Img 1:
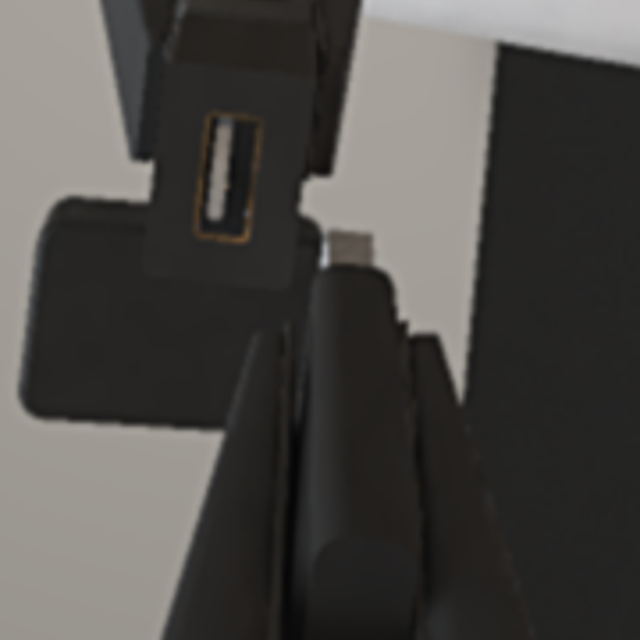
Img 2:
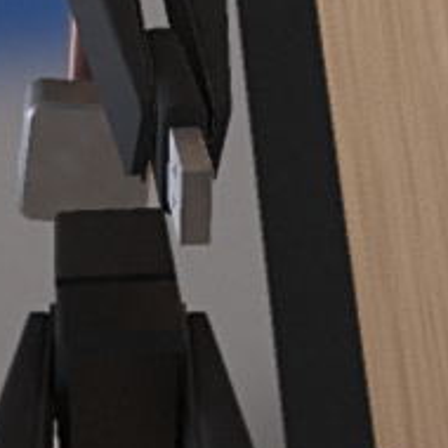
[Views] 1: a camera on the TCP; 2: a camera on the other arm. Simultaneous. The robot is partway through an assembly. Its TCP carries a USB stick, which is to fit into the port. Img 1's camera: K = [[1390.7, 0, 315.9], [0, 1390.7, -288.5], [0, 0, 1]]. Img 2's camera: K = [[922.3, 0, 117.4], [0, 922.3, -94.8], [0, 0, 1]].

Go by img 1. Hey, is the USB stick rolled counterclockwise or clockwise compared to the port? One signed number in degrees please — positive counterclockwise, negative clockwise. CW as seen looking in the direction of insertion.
0
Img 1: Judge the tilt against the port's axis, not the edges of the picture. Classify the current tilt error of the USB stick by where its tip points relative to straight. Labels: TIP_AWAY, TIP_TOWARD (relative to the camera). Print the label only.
TIP_AWAY
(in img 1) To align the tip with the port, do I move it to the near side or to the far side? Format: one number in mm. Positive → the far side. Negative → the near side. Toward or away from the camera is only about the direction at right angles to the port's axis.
-9.0
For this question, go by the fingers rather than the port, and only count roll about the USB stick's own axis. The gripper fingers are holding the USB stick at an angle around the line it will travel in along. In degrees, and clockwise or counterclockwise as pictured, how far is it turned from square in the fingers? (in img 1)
7 degrees, clockwise
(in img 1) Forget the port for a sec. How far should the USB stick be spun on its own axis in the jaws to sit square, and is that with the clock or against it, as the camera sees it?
7 degrees against the clock
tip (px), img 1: (342, 289)
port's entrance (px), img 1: (228, 177)
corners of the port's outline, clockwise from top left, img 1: (210, 115), (259, 120), (245, 238), (196, 233)
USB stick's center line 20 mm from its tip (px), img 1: (346, 417)
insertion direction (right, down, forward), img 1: [0.00, -0.14, 0.99]
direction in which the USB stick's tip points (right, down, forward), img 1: [0.00, -0.10, 0.99]
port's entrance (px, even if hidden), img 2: (110, 279)
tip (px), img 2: (196, 208)
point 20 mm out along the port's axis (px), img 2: (102, 193)
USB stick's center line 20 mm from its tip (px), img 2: (176, 137)
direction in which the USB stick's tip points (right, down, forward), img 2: [0.07, 0.25, -0.97]
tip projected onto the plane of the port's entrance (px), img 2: (200, 224)
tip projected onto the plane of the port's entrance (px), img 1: (341, 268)
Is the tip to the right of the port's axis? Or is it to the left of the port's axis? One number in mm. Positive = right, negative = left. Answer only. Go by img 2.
+13.2
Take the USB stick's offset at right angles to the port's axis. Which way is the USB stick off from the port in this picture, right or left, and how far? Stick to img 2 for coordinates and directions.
Right, 13.2 mm
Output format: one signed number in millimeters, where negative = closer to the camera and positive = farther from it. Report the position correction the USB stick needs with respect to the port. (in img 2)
6.2
